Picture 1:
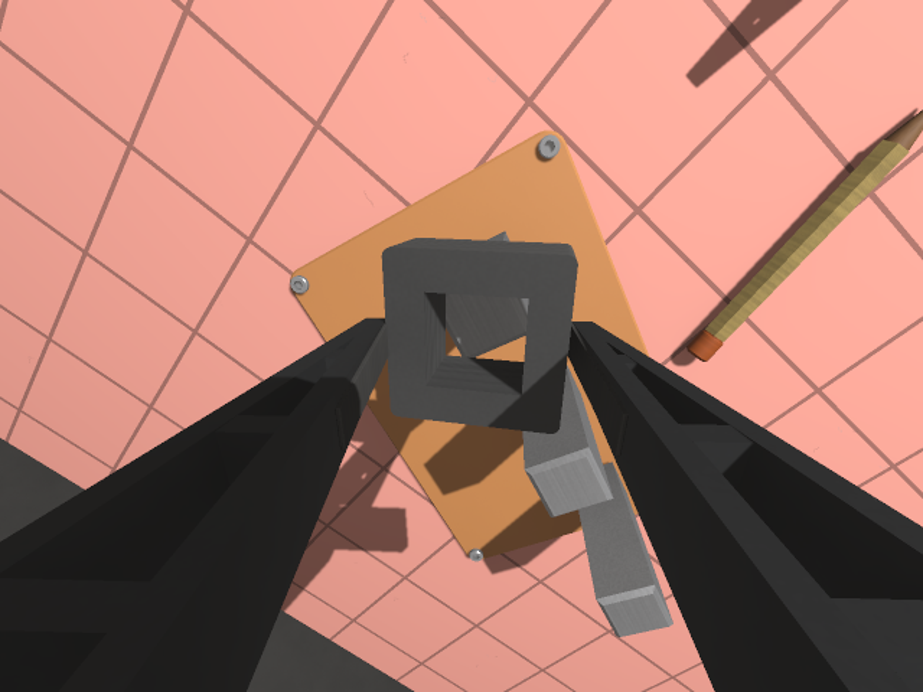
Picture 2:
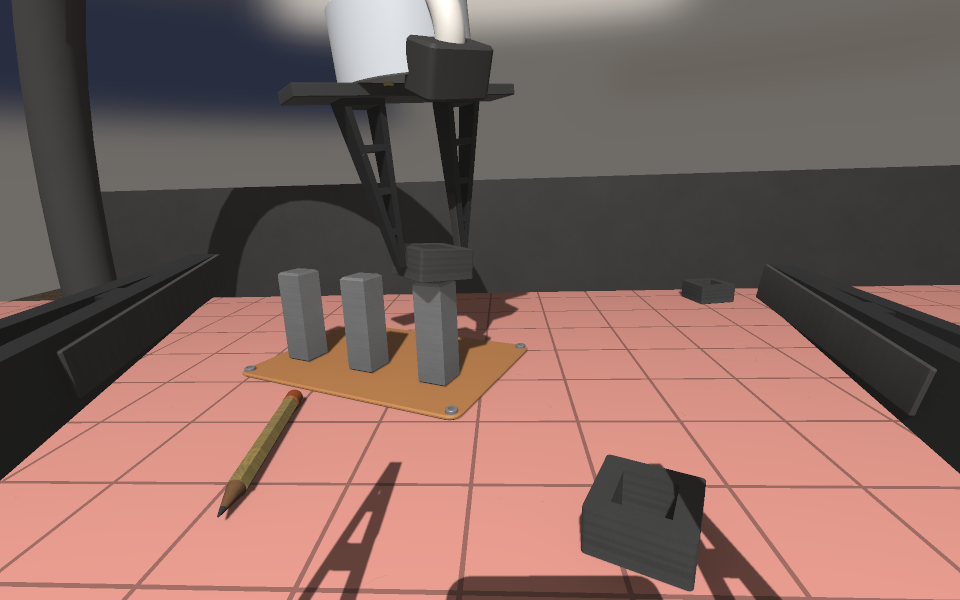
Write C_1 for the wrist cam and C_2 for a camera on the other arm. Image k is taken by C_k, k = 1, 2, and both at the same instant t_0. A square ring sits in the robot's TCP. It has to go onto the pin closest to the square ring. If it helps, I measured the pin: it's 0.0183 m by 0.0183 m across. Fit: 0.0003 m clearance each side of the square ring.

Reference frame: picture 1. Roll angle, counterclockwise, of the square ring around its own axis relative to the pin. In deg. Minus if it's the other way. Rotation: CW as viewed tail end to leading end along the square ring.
-28
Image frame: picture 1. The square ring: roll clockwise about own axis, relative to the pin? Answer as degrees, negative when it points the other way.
28
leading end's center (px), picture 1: (487,319)
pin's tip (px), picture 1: (480,316)
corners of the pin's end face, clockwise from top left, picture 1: (436,301), (496,271), (525,331), (466,357)
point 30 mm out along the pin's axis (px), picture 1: (467,371)
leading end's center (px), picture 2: (431,275)
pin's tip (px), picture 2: (434,280)
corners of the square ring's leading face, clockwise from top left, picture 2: (391,272), (441,269), (473,279), (420,283)
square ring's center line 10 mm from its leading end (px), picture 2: (432,258)
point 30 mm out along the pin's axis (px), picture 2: (431,228)
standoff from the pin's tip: 3.1 mm
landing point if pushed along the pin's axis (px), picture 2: (432,281)
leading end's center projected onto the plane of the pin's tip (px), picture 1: (487,315)
